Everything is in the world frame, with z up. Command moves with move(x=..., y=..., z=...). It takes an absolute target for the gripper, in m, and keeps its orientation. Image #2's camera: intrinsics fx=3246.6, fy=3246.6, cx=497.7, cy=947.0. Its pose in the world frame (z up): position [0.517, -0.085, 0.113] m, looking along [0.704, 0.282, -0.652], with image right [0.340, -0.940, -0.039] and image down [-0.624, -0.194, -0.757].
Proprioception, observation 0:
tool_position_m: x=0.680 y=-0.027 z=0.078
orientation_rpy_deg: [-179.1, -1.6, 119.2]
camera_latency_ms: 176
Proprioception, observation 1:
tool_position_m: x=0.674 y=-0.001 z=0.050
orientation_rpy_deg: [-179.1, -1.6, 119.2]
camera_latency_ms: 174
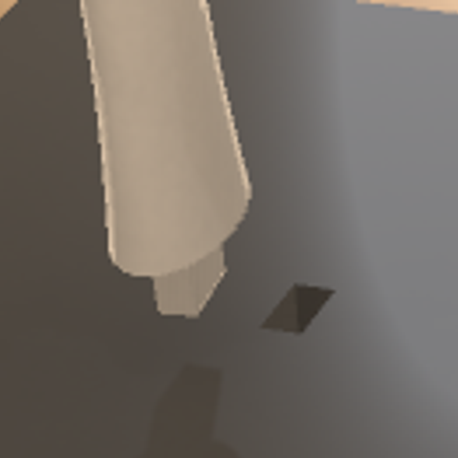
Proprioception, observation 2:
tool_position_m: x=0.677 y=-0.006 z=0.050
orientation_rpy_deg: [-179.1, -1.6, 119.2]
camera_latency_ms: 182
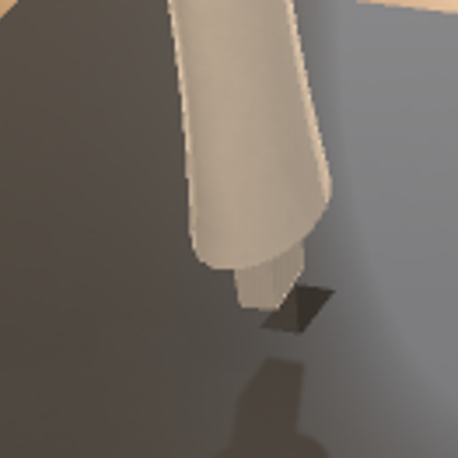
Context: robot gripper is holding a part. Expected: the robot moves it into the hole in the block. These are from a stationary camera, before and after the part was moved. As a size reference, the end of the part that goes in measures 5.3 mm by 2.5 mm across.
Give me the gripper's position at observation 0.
x=0.680 y=-0.027 z=0.078
